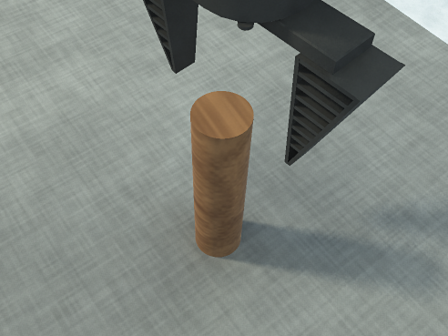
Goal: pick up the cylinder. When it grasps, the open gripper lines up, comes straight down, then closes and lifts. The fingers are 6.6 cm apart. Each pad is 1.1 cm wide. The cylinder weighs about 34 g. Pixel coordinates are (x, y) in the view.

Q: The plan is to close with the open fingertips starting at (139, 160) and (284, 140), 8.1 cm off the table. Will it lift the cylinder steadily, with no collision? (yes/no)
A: yes
